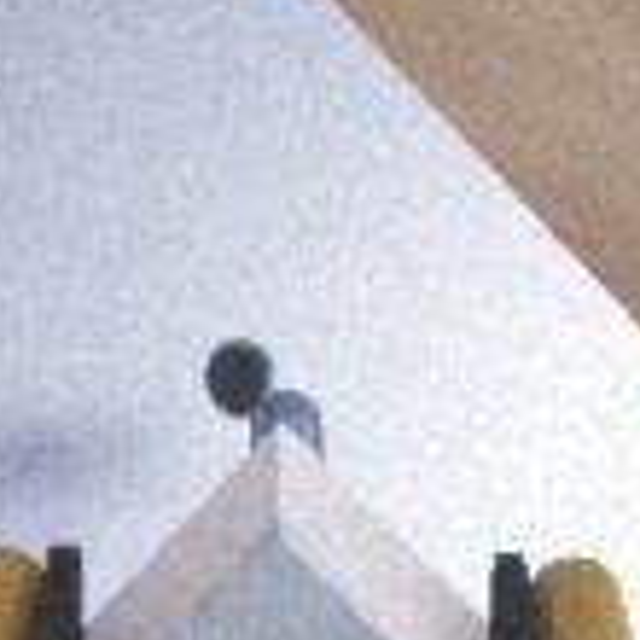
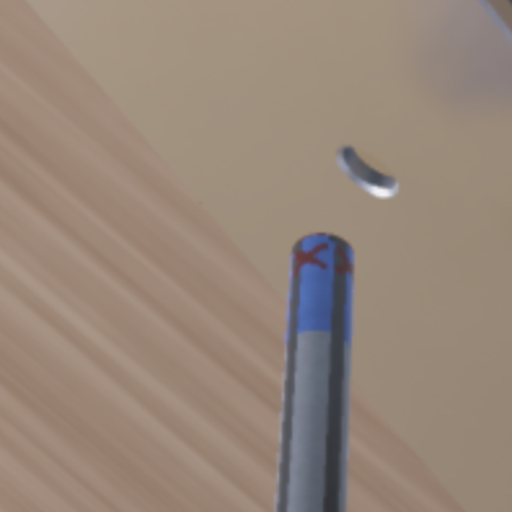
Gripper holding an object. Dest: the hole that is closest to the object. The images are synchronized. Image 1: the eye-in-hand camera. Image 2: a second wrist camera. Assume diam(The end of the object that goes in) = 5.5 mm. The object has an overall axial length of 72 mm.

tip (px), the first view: (287, 425)
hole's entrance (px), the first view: (241, 378)
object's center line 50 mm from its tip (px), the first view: (285, 619)
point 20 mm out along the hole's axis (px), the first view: (362, 351)
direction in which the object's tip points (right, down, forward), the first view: [0.03, 0.00, 1.00]
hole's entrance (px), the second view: (366, 171)
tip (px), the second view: (323, 255)
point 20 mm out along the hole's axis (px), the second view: (249, 339)
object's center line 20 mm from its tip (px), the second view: (314, 443)
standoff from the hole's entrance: 11.7 mm
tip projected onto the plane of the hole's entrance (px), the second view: (390, 157)
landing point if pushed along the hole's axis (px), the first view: (219, 437)

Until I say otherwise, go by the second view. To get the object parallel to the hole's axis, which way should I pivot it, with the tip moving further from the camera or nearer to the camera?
nearer

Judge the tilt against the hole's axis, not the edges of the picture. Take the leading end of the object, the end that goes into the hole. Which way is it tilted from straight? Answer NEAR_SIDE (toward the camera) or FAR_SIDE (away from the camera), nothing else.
FAR_SIDE

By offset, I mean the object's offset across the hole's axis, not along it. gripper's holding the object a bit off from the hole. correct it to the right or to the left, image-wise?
to the left

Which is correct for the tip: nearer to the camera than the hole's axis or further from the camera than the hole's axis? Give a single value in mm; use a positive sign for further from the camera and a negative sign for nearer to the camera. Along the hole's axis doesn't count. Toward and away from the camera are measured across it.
-5.0

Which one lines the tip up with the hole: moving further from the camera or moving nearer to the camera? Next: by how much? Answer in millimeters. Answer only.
further, 5.0 mm

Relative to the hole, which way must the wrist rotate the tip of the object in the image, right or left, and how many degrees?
Right, 23 degrees

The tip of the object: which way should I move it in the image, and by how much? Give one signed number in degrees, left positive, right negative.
-23°

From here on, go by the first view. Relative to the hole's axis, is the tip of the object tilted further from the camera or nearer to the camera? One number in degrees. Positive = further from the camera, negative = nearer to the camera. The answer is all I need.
30

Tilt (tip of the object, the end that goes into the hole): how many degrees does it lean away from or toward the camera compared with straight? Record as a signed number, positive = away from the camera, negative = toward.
30°

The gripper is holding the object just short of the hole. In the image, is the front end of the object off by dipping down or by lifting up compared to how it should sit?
up
